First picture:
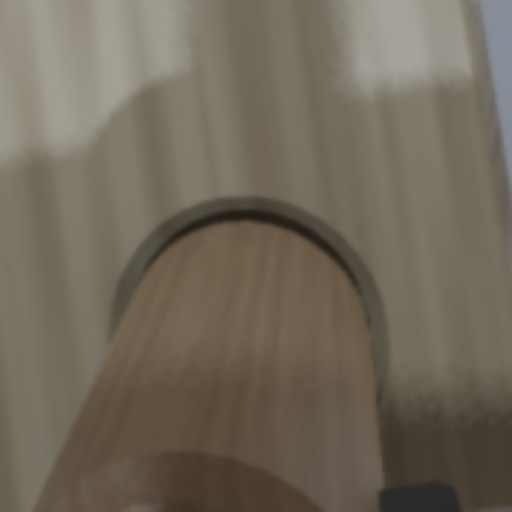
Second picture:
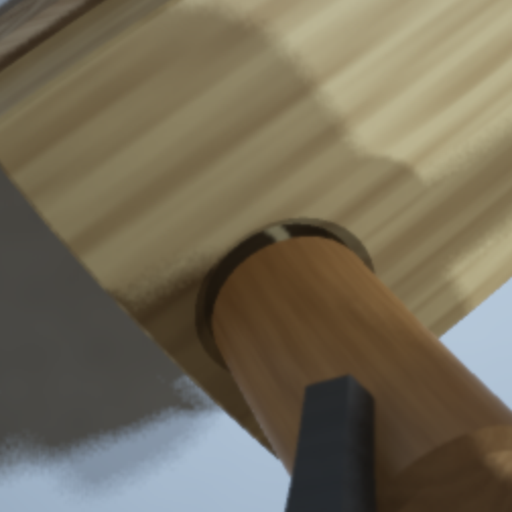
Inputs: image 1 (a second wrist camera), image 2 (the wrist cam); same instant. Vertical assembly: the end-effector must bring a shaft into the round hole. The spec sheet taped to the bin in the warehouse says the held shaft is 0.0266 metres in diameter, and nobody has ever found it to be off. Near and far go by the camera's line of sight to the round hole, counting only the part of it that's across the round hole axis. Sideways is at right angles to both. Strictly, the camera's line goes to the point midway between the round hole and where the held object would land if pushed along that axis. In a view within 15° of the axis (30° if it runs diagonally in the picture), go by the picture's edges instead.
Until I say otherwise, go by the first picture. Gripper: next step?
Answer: It's lined up and straight, so guide it straight in.
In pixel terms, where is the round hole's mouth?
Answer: [247, 340]
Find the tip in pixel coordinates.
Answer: [247, 340]
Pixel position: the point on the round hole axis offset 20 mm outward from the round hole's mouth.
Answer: [230, 435]
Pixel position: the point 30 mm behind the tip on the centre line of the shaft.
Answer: [219, 499]
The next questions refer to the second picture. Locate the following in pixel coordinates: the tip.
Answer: [289, 304]
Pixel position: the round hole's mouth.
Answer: [288, 303]
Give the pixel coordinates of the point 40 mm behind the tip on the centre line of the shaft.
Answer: [416, 470]
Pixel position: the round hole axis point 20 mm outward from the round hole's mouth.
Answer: [342, 376]
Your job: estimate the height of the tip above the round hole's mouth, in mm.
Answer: 0.2 mm
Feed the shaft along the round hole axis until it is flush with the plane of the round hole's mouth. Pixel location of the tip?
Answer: [288, 303]
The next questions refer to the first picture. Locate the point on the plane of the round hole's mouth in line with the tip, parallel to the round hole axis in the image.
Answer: [247, 339]
